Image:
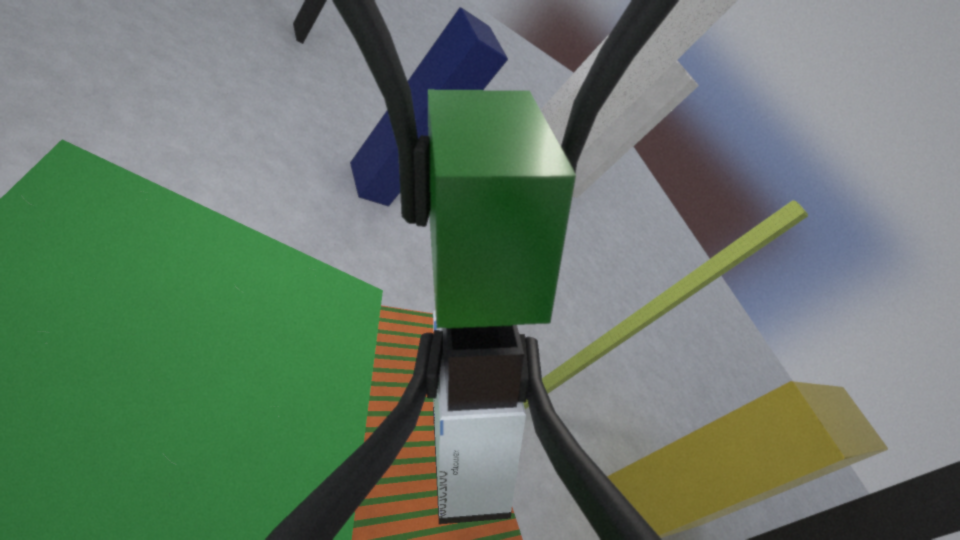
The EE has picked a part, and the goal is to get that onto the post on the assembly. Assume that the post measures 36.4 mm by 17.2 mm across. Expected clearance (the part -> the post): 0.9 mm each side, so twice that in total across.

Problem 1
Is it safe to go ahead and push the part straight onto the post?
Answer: Yes. It's lined up and straight, so guide it straight on.

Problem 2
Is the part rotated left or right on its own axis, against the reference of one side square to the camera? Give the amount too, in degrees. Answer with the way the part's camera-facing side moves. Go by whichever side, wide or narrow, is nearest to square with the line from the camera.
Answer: Right, 9°

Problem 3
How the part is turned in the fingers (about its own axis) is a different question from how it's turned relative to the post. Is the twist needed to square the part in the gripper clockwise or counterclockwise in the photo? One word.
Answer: clockwise

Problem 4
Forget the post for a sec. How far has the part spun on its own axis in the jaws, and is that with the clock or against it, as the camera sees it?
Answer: 10 degrees against the clock
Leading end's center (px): (482, 265)
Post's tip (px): (478, 303)
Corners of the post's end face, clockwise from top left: (440, 262), (501, 261), (524, 354), (448, 357)
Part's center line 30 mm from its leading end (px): (489, 147)
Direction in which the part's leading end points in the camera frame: [-0.05, 0.80, 0.60]

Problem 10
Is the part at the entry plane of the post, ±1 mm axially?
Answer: No
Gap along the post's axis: 12 mm
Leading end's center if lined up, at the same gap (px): (480, 265)
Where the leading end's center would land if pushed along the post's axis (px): (480, 303)
